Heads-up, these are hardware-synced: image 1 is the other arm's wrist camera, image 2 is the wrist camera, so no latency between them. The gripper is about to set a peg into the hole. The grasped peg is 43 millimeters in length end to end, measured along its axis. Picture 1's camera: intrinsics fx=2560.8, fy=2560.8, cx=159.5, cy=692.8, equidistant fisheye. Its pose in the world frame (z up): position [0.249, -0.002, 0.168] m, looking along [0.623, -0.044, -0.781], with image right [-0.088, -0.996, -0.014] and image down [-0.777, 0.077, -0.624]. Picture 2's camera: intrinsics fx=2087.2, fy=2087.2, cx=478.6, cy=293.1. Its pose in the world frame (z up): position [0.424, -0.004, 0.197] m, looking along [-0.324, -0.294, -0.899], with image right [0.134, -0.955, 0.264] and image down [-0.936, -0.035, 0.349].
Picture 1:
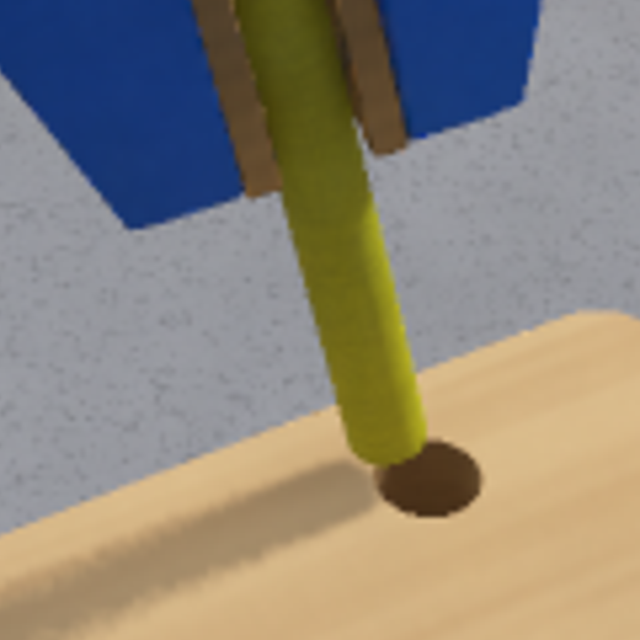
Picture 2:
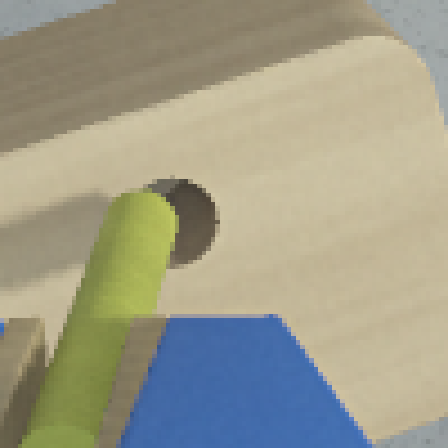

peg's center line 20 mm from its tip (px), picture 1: (337, 235)

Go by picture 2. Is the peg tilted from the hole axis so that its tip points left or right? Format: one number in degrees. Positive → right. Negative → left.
12
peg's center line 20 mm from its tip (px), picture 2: (110, 319)
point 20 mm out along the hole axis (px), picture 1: (447, 268)
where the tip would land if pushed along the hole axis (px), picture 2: (135, 209)
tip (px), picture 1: (387, 434)
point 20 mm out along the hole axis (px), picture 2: (207, 311)
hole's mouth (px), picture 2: (171, 223)
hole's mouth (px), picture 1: (428, 477)
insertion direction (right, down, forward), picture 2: [-0.26, -0.35, 0.90]
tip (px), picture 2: (140, 223)
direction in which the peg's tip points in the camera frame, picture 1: [0.23, 0.56, 0.79]
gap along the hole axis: 4 mm
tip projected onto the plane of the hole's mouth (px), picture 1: (384, 469)
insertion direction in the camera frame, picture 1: [0.01, 0.62, 0.78]

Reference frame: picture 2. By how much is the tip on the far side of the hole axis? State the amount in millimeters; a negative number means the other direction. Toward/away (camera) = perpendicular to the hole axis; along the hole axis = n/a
-2

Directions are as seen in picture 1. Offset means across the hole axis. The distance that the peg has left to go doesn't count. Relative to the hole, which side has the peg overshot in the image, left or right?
Left

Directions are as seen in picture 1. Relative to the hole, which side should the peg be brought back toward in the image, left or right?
Right
